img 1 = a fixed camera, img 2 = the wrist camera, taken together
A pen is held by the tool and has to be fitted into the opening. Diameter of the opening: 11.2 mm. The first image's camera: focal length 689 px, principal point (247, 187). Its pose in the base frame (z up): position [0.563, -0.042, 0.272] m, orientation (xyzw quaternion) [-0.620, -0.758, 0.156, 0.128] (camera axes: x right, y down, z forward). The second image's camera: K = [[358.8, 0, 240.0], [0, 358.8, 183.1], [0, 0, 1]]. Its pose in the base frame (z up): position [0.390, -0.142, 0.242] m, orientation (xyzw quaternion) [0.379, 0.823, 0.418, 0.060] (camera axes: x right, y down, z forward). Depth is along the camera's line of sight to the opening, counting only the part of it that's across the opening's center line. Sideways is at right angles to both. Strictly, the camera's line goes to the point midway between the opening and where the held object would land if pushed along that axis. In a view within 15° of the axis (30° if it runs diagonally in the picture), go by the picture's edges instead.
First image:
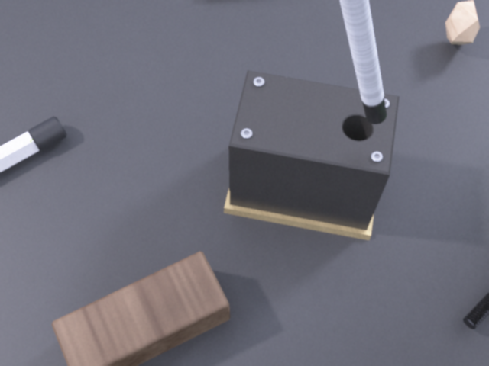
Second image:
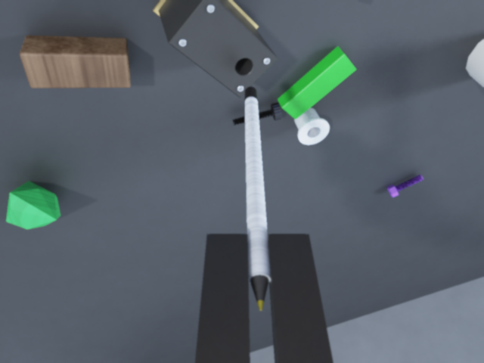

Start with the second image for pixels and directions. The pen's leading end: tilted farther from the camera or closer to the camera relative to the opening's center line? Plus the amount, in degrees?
12° farther
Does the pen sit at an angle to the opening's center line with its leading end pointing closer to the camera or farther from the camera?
farther
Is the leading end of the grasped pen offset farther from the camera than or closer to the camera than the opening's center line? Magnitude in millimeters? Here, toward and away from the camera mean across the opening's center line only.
6 mm farther
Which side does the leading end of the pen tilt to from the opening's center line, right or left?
right
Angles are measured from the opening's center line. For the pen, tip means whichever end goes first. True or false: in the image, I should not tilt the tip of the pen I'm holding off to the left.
False
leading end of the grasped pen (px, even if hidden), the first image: (376, 116)
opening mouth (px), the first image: (357, 127)
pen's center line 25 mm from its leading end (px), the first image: (369, 78)
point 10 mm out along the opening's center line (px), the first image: (362, 111)
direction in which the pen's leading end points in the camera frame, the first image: [0.26, 0.37, 0.89]
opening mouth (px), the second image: (244, 67)
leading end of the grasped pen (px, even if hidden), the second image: (250, 91)
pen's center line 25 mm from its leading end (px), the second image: (251, 112)
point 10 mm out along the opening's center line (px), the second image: (248, 75)
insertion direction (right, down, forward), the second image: [-0.27, -0.69, 0.67]
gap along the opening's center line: 16 mm
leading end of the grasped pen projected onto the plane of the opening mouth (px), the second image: (243, 77)
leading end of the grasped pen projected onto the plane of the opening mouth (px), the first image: (368, 141)
